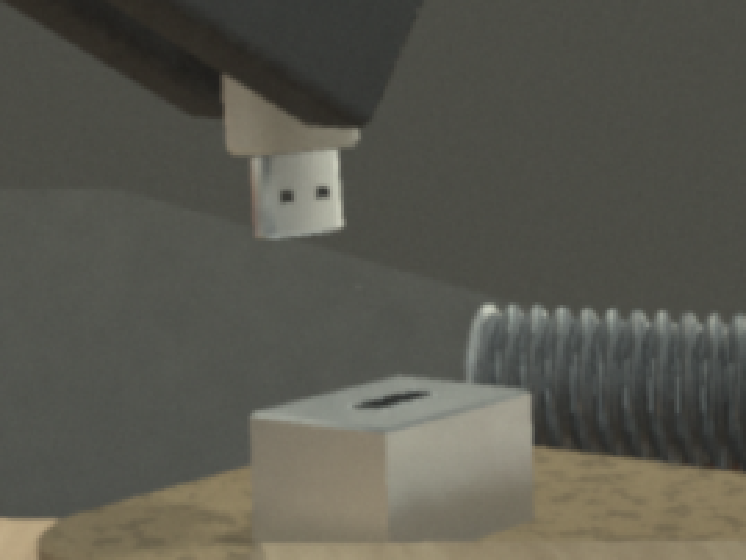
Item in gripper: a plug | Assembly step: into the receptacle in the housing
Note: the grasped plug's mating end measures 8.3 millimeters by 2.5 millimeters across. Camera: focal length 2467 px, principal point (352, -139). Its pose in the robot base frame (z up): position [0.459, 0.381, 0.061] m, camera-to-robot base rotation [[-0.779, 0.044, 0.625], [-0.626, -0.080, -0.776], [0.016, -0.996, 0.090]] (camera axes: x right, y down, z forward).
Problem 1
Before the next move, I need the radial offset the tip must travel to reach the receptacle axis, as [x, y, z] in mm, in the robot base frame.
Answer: [-4.8, -5.8, 0.4]

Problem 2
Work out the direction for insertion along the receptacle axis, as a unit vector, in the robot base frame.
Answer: [0.00, -0.07, -1.00]

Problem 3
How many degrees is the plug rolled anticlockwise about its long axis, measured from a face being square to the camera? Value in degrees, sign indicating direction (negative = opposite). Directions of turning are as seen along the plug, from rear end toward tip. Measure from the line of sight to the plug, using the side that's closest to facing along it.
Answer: 34

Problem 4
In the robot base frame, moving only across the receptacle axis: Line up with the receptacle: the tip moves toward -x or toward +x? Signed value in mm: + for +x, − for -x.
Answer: -4.8

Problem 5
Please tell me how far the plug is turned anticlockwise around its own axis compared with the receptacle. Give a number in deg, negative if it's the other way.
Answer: -16

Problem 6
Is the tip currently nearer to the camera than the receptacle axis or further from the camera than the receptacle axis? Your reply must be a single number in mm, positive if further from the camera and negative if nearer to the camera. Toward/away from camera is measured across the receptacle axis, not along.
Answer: -1.5
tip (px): (299, 233)
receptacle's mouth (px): (392, 400)
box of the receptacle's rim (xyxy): [351, 391, 432, 409]
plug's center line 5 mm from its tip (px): (295, 173)
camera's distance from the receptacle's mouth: 21.2 cm
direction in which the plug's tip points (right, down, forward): [0.07, 1.00, -0.06]
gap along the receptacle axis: 14.3 mm
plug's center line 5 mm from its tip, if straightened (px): (297, 173)
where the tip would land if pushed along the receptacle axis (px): (303, 406)
